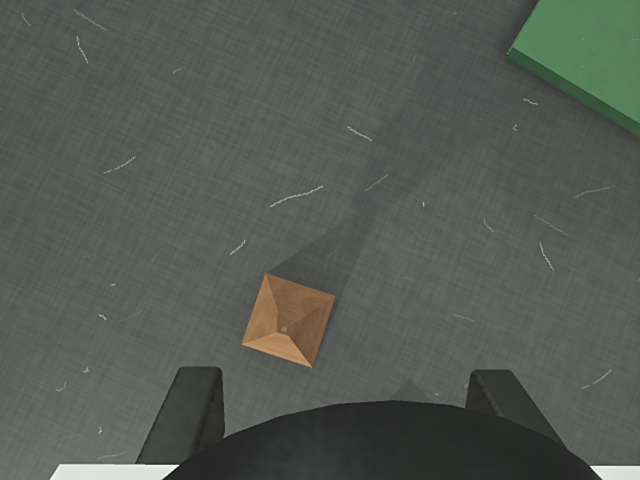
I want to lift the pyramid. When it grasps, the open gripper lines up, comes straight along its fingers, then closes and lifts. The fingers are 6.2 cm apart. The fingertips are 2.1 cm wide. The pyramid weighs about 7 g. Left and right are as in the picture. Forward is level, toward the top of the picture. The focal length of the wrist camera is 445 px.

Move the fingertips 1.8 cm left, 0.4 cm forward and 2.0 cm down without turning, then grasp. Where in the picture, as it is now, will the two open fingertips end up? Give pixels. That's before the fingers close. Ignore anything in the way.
(175, 368) and (379, 370)

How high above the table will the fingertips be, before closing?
3.8 cm

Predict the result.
The fingers miss it, and close on air.

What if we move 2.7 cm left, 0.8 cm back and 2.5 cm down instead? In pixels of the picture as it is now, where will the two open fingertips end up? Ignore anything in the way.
(151, 405) and (351, 406)

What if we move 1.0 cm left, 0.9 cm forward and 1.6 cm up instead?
(166, 374) and (442, 377)

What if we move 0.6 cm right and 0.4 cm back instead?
(246, 413) and (484, 414)

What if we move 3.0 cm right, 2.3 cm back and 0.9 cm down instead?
(338, 476) and (560, 477)
